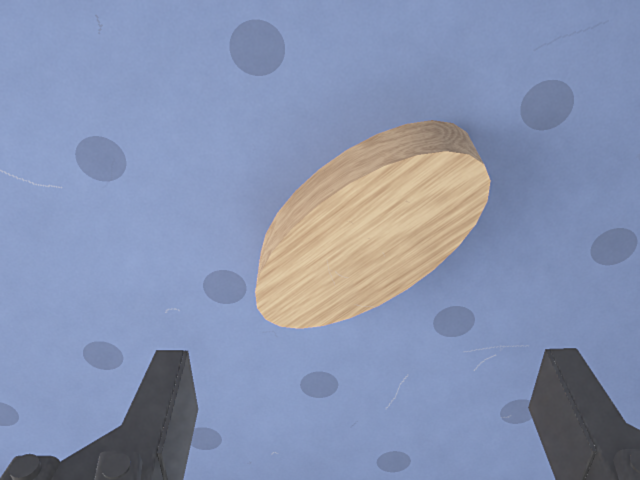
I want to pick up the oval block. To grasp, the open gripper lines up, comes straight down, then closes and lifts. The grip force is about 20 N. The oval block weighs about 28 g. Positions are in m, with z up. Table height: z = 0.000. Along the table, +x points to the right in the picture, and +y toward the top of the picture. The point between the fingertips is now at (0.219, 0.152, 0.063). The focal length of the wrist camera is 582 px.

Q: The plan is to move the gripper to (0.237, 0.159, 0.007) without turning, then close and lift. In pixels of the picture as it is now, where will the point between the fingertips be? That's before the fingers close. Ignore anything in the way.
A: (411, 219)

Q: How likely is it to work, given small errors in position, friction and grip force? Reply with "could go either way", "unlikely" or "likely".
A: unlikely
